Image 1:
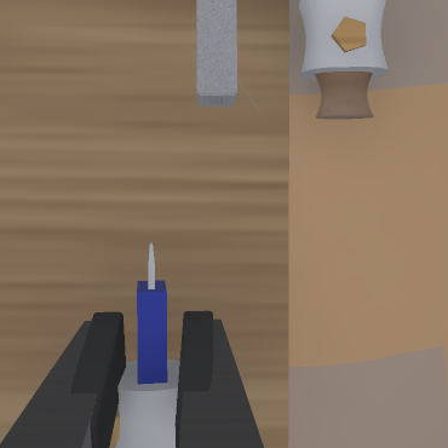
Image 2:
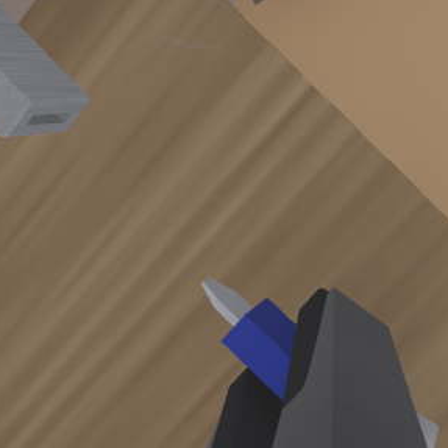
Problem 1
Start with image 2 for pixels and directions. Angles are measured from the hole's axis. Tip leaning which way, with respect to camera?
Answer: Toward the camera.
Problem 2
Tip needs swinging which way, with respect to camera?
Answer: Away from the camera.
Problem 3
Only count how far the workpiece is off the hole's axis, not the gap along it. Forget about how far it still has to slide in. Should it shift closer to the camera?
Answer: Yes
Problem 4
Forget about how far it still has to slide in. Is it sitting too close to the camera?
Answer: No
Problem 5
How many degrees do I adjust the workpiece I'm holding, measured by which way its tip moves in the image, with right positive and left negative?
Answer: 2°
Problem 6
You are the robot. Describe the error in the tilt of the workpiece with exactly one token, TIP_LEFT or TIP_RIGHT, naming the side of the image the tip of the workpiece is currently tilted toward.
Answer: TIP_LEFT
